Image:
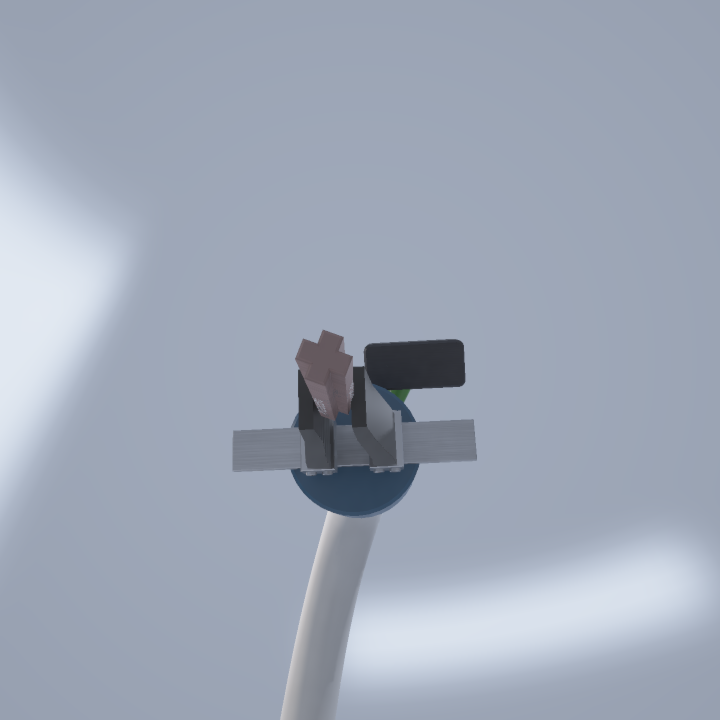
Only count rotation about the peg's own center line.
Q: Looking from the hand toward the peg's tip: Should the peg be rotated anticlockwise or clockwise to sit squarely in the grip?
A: clockwise
